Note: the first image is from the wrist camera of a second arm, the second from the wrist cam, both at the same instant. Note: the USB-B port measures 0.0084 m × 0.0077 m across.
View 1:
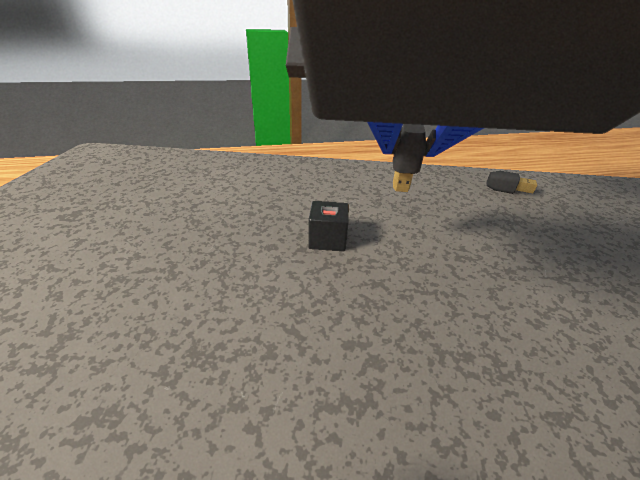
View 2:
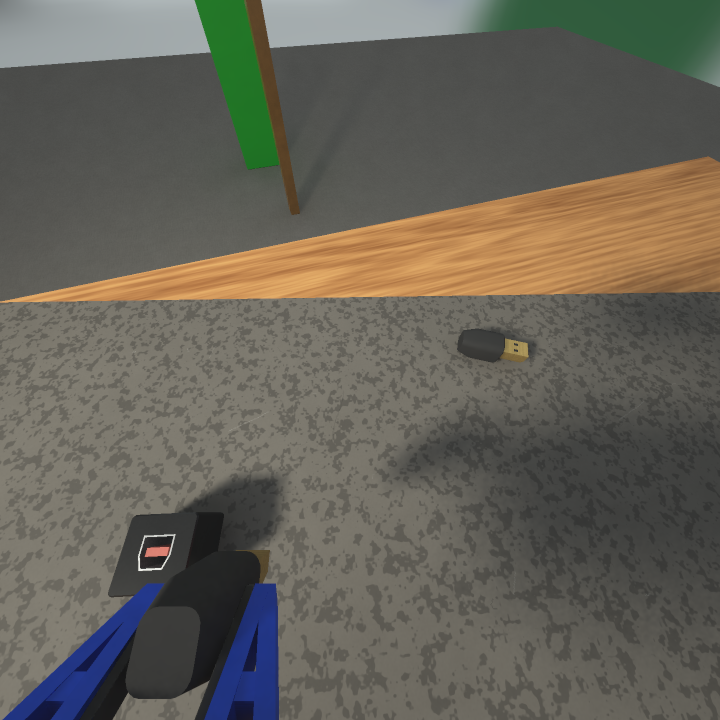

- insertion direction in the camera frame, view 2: [-0.02, 0.49, 0.87]
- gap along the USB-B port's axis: 17.7 mm
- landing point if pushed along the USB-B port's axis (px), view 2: (271, 557)
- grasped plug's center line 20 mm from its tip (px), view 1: (409, 150)
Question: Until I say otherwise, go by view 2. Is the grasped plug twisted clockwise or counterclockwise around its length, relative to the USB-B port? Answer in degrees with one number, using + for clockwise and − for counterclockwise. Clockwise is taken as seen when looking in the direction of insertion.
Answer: 2
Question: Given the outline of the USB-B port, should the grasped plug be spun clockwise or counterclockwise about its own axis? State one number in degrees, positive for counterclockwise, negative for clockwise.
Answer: 2
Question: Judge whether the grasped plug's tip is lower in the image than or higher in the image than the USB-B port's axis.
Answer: lower
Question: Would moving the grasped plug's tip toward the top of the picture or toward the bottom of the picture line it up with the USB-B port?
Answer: up
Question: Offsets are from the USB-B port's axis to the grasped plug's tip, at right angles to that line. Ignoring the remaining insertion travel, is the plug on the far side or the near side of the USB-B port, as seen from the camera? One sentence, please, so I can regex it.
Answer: It is on the near side.
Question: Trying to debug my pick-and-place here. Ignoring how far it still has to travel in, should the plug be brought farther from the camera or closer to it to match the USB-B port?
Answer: Farther
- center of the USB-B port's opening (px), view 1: (329, 210)
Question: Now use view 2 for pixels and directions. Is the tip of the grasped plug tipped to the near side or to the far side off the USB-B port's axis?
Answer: near side
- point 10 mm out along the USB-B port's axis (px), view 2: (130, 557)
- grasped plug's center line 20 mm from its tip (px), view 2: (206, 610)
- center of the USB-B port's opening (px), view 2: (155, 552)
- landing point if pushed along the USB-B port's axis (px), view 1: (394, 218)
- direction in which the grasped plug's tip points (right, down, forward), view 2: [0.00, 0.36, 0.93]
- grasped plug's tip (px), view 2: (251, 567)
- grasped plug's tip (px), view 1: (401, 187)
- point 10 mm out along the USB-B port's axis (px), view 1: (330, 194)
